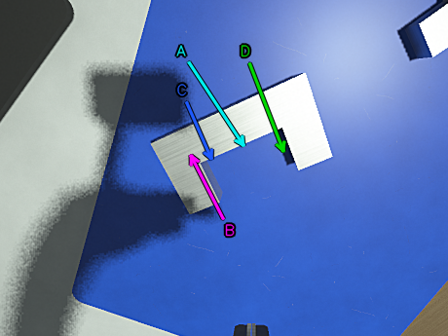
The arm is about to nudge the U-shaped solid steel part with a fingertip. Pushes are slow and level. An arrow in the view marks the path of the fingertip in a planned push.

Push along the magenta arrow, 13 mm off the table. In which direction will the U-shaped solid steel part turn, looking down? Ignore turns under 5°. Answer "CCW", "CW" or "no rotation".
CW
